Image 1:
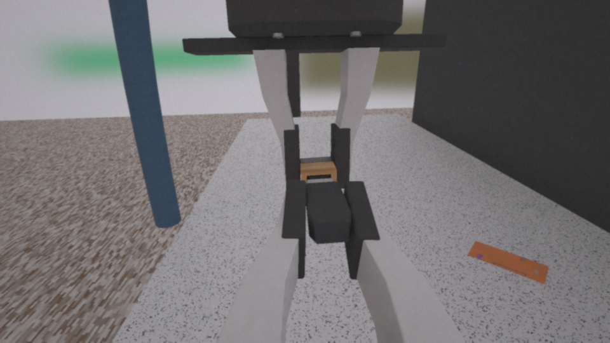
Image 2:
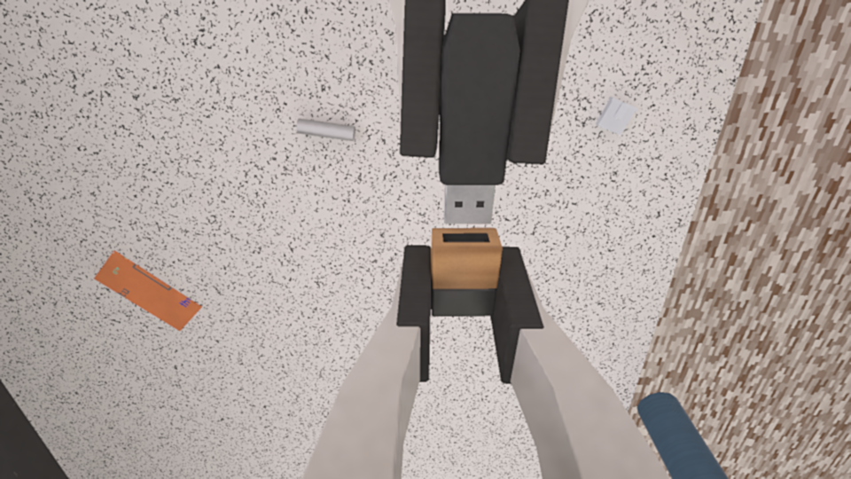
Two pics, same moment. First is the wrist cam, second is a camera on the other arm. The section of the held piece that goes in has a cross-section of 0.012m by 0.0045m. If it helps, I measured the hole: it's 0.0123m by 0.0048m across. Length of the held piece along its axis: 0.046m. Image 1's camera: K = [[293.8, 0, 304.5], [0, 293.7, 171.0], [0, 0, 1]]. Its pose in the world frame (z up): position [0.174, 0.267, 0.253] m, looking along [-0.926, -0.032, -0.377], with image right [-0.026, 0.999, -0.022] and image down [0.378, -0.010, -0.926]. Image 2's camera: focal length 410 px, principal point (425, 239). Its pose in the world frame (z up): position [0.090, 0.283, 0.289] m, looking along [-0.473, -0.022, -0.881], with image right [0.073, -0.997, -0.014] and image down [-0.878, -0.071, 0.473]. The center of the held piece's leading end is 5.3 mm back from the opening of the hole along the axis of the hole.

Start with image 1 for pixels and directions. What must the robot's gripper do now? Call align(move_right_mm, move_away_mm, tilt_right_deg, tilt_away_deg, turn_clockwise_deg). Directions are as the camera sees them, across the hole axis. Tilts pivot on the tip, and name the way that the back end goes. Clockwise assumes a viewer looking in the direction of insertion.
align(0.0, -0.1, 0, 0, 0)

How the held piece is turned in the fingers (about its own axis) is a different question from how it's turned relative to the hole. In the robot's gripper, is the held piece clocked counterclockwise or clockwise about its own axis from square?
Counterclockwise
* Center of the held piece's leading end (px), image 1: (319, 183)
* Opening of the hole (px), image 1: (319, 179)
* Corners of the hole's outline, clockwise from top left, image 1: (306, 175), (331, 174), (331, 183), (306, 184)
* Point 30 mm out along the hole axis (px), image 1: (325, 204)
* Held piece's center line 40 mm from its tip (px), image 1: (329, 223)
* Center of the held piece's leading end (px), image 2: (467, 220)
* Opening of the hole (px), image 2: (465, 237)
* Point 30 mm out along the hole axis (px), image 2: (473, 124)
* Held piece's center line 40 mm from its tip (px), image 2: (479, 50)
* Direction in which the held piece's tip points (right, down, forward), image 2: [-0.01, 0.85, 0.53]
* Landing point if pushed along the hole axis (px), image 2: (465, 237)
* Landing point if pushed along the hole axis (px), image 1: (319, 179)
